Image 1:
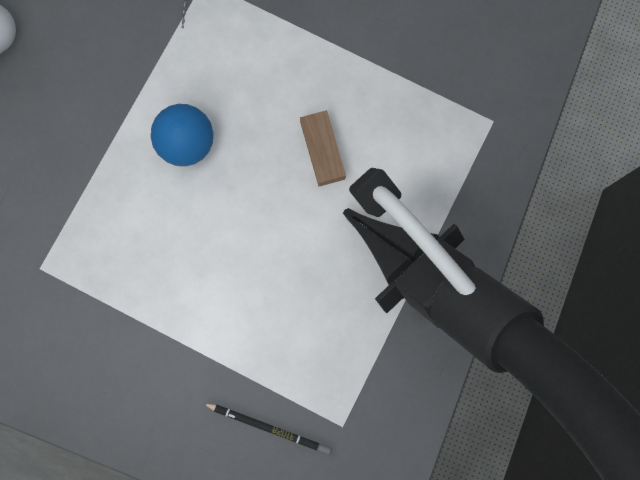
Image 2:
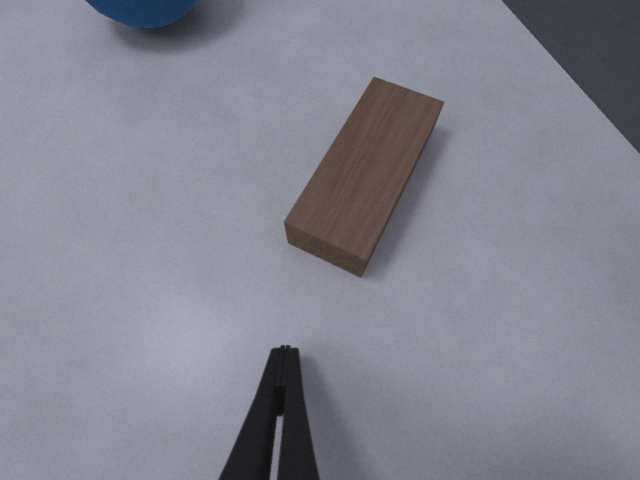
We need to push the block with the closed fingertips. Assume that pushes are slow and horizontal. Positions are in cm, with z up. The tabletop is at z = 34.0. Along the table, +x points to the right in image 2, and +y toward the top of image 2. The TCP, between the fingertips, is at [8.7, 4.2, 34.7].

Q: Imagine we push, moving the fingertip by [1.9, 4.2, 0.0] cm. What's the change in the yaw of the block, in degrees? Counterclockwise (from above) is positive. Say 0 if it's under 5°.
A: 0
